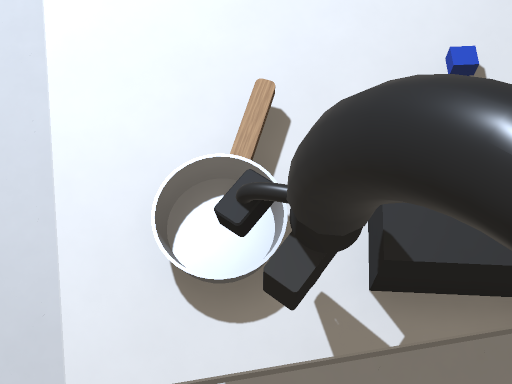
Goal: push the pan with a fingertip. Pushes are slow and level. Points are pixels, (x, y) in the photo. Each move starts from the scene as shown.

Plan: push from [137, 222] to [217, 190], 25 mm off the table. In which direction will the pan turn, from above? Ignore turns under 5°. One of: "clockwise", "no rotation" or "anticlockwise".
clockwise

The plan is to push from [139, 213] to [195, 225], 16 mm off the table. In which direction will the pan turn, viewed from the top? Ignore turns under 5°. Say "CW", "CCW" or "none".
CCW

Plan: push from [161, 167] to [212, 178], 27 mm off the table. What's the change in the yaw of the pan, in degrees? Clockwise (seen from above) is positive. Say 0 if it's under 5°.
14
